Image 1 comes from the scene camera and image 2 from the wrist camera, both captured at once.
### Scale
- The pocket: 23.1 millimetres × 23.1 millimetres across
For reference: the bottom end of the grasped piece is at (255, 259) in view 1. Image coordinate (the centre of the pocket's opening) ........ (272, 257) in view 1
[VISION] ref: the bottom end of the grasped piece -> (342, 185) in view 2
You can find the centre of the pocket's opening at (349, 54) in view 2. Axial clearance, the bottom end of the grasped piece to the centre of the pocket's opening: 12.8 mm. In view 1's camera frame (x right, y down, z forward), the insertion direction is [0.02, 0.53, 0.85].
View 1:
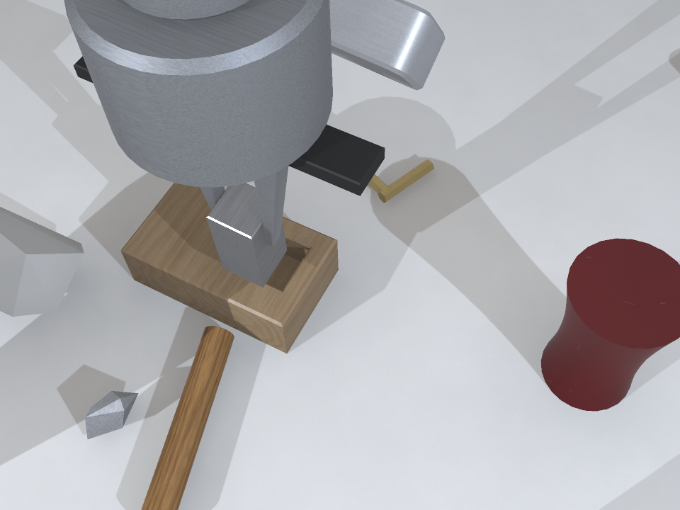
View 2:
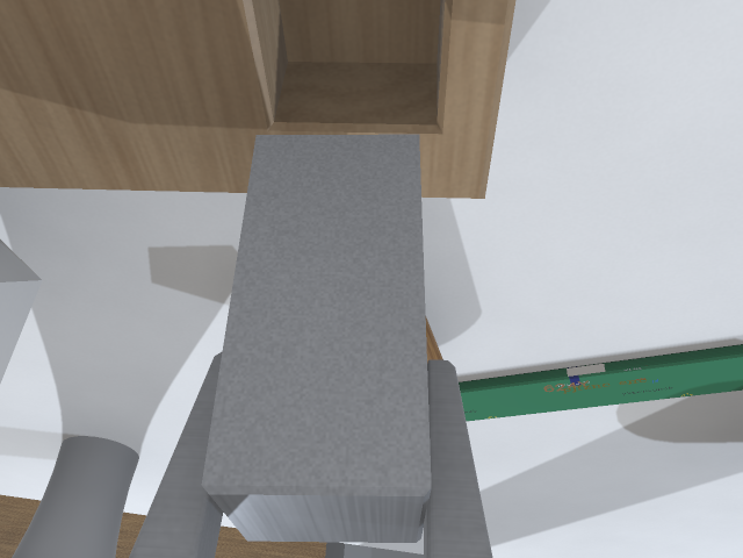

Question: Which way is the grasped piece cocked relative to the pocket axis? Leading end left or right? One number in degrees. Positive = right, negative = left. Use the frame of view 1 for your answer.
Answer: 0.8
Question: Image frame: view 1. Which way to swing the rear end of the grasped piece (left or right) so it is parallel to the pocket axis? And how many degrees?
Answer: 0.8 degrees right
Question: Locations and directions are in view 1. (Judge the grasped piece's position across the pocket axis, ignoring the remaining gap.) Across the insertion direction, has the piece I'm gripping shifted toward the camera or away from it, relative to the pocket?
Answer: It has shifted toward the camera.
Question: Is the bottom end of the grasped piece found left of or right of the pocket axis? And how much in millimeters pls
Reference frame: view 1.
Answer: 7.0 mm left
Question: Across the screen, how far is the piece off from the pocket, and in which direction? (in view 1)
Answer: 7.0 mm to the left
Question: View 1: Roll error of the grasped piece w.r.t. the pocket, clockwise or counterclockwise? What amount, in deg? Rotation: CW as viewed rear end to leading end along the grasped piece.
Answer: 0.6 degrees clockwise
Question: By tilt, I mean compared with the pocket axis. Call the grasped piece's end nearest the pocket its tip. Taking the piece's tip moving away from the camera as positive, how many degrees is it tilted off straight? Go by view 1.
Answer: 4.8°
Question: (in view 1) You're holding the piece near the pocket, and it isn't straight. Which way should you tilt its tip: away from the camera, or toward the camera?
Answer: toward
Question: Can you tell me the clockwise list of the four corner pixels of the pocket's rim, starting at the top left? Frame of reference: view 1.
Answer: (262, 226), (309, 247), (282, 289), (234, 267)
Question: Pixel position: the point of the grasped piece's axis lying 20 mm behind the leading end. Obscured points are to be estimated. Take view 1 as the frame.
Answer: (249, 235)
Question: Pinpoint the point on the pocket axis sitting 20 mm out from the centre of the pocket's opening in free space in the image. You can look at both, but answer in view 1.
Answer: (267, 230)
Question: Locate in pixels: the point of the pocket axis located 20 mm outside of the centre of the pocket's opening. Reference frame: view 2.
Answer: (335, 162)
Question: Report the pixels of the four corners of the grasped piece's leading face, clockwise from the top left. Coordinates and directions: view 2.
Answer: (262, 135), (414, 134), (409, 228), (282, 228)
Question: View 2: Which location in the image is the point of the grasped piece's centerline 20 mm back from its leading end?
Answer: (335, 322)
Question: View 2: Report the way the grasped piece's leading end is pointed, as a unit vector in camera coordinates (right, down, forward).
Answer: [0.02, -0.84, 0.55]
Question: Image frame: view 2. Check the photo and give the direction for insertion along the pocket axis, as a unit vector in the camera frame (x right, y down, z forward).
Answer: [0.06, -0.79, 0.60]
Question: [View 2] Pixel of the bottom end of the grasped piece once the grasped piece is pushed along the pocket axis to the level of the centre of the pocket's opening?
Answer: (350, 120)
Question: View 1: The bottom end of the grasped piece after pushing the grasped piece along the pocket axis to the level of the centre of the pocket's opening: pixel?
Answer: (258, 275)
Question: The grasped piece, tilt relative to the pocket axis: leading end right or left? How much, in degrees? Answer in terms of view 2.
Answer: 3.1 degrees left
